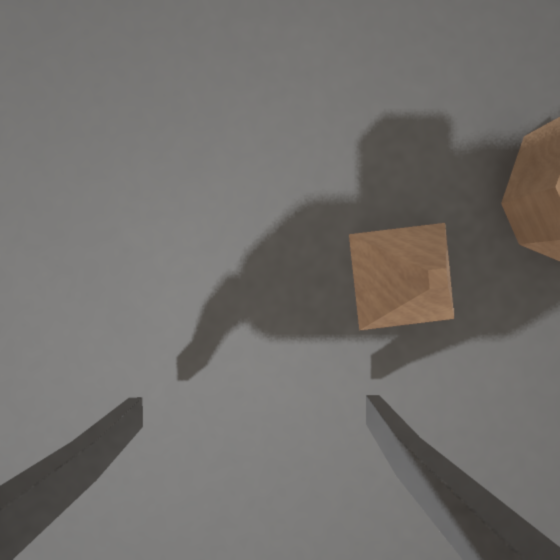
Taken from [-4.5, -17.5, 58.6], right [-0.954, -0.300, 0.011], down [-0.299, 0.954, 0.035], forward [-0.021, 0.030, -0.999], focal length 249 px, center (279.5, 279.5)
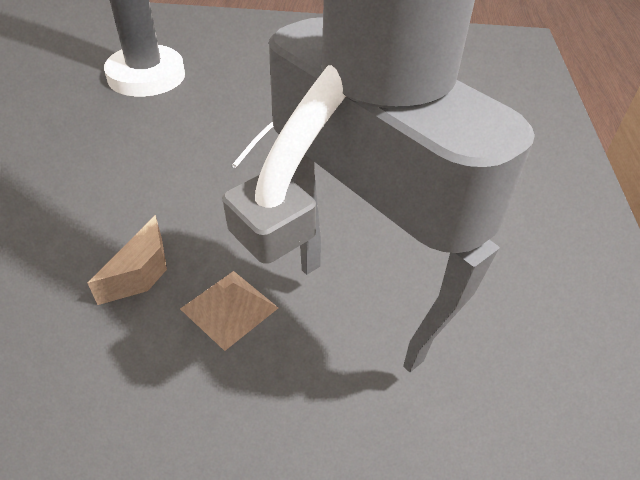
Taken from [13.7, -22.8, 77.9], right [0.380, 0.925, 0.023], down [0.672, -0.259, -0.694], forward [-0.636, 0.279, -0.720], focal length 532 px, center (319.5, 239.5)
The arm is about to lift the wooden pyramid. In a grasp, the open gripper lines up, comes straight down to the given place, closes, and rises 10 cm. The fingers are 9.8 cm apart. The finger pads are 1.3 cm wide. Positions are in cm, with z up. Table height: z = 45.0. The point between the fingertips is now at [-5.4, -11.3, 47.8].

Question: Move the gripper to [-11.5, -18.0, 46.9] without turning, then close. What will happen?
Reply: It slips out of the fingers as they lift.
